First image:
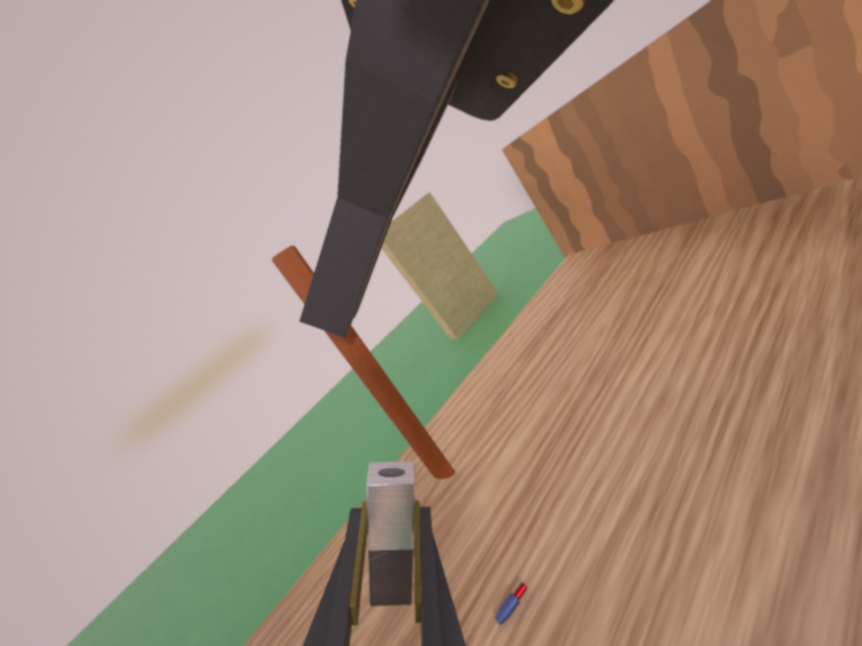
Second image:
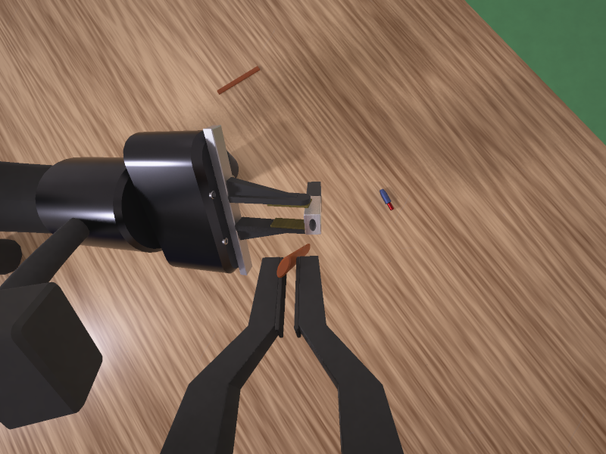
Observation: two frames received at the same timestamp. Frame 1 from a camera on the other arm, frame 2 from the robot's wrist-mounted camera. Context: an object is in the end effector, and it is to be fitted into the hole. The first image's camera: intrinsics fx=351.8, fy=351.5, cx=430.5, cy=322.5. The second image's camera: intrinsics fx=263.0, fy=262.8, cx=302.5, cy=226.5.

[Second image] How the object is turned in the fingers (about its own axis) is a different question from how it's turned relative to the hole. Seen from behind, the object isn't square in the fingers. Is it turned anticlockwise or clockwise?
clockwise
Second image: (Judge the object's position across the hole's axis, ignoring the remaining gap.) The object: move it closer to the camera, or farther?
Closer
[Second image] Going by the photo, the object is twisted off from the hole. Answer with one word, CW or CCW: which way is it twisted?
CW
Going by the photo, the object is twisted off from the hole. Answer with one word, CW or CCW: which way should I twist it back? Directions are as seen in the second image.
CCW
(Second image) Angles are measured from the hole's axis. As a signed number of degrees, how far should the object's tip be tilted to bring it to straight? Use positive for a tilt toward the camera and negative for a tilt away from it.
+32°
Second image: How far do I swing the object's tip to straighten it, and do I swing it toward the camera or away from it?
32°, toward the camera
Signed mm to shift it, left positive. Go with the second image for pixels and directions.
-3 mm
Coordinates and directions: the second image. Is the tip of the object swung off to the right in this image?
Yes.
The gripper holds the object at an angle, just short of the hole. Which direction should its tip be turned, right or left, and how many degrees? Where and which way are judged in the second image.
Left, 5 degrees
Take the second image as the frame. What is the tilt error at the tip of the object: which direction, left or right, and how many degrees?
Right, 5°
